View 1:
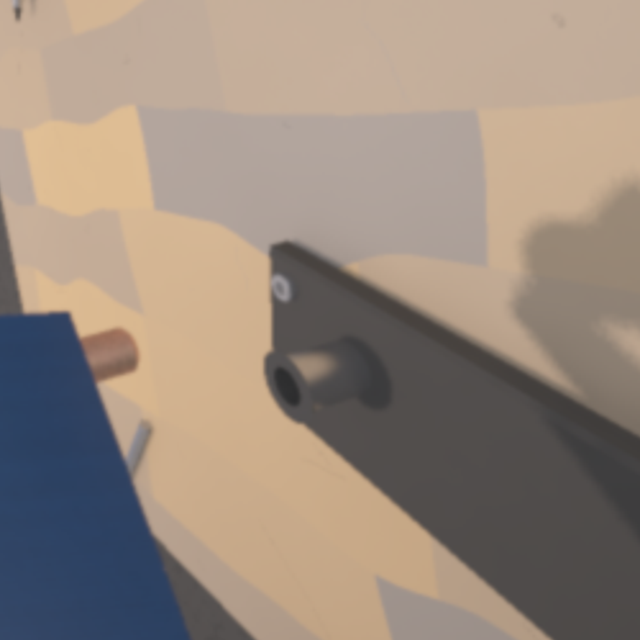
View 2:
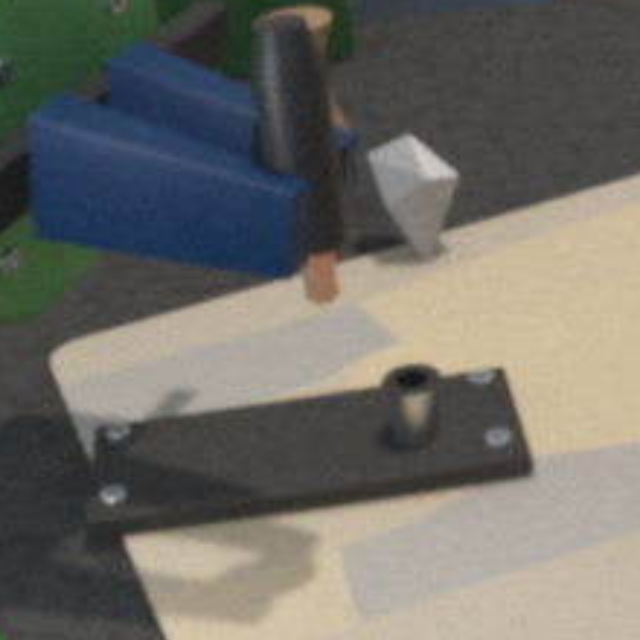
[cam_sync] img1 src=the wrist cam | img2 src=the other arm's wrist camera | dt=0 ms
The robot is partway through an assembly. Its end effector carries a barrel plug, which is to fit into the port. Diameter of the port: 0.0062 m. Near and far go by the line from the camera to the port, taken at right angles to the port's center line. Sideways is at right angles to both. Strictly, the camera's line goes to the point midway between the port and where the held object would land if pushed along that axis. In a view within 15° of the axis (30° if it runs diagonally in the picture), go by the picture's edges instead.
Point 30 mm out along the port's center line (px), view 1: (117, 439)
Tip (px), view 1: (131, 347)
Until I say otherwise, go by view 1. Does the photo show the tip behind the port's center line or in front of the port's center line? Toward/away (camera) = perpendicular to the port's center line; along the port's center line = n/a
In front
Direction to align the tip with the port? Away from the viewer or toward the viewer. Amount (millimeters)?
26.3 mm away
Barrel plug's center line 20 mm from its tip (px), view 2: (306, 188)
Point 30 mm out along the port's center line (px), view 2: (392, 237)
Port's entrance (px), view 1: (287, 386)
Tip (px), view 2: (323, 298)
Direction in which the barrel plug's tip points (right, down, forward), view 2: [0.14, 0.89, 0.43]
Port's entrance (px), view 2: (411, 379)
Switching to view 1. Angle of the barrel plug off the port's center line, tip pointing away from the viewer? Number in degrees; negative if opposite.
0
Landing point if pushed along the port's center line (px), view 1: (353, 284)
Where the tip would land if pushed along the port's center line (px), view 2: (349, 465)
